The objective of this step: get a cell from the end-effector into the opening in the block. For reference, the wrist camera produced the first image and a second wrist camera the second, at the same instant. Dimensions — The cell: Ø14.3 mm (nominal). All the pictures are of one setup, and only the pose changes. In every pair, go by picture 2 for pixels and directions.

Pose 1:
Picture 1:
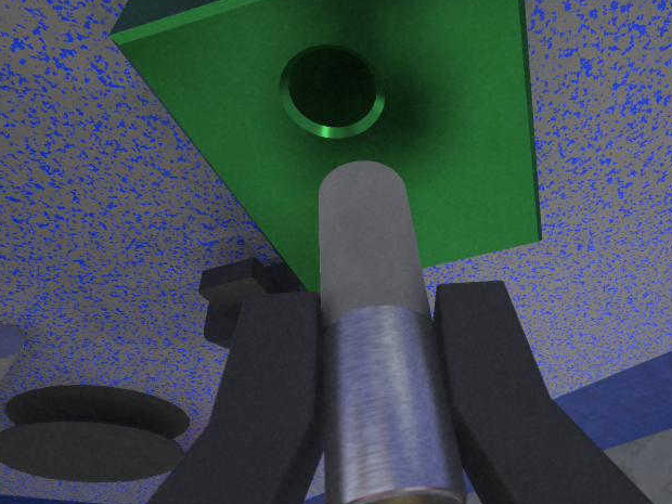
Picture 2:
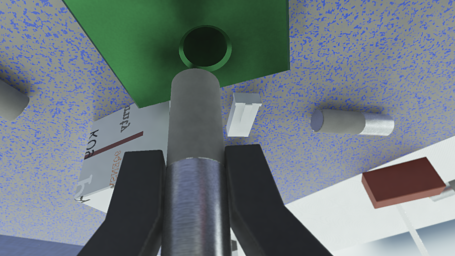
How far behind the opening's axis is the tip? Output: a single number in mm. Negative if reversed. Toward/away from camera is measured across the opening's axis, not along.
-3.8
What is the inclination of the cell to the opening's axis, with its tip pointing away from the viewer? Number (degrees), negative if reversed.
-4
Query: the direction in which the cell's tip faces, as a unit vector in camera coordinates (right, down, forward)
[-0.05, -0.84, 0.54]

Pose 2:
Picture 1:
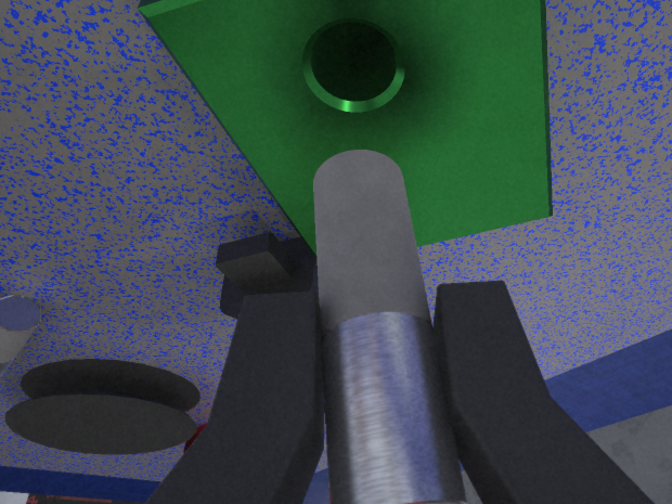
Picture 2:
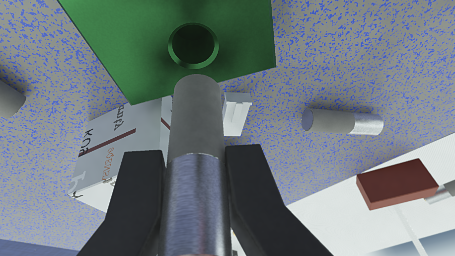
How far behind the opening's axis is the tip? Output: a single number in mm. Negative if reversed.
-1.9
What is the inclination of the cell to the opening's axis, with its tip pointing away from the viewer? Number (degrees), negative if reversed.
0
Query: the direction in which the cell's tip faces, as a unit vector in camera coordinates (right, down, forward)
[-0.04, -0.77, 0.63]

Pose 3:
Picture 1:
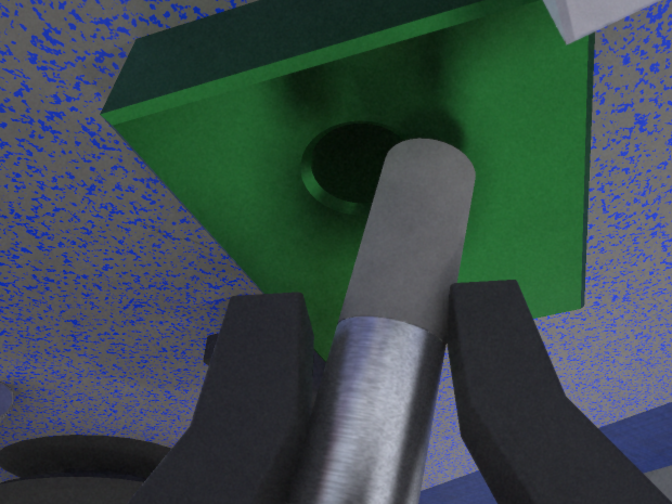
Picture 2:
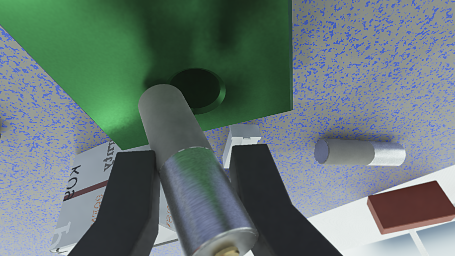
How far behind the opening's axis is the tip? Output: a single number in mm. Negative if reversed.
2.6
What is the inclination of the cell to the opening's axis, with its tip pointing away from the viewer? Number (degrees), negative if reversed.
11
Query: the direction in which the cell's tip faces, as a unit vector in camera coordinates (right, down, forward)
[-0.38, -0.64, 0.67]

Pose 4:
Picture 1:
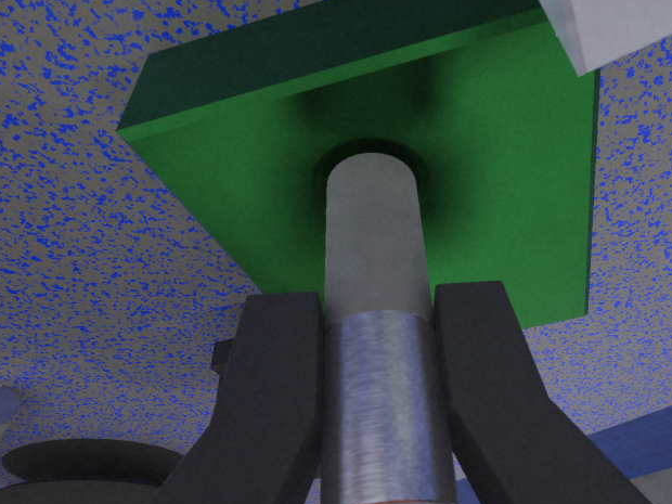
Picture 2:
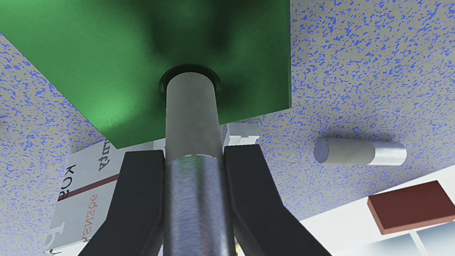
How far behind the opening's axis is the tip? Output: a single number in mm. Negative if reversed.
0.0
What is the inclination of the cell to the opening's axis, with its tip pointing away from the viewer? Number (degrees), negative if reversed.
0
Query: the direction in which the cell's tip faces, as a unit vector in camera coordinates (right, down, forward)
[-0.10, -0.80, 0.60]

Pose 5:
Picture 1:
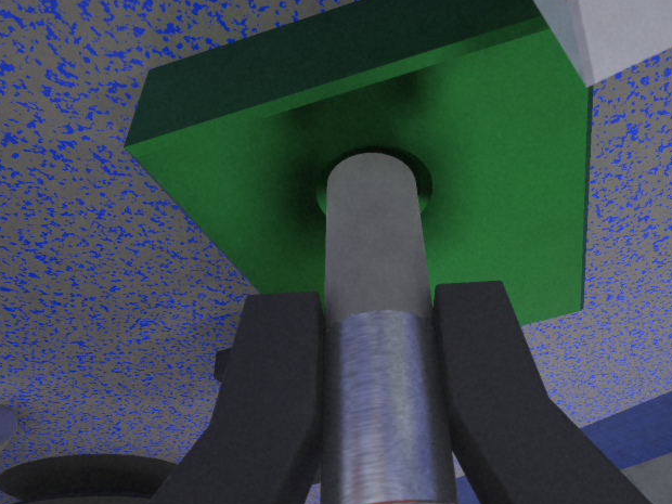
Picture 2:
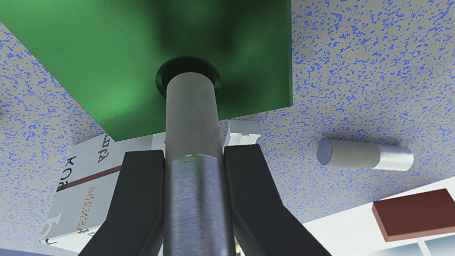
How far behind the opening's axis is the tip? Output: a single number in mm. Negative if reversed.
2.0
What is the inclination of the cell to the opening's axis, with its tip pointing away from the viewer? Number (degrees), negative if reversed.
0
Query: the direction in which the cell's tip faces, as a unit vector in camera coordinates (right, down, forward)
[-0.10, -0.80, 0.60]

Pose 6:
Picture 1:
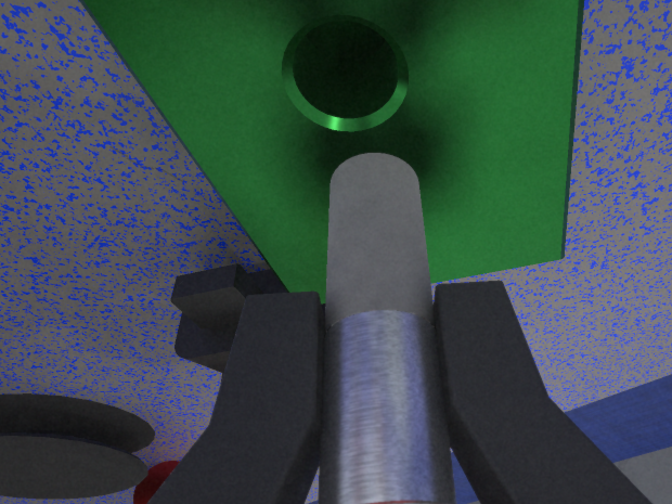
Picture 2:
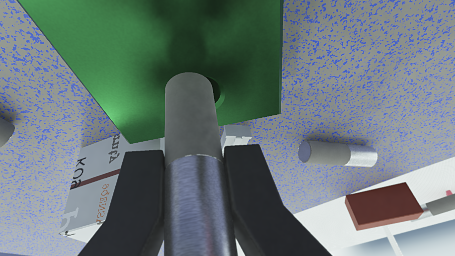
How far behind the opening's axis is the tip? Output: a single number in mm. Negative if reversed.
-12.6
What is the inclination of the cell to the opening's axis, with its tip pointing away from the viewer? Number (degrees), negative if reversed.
0
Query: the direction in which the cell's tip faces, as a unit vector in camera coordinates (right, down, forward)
[-0.12, -0.79, 0.60]
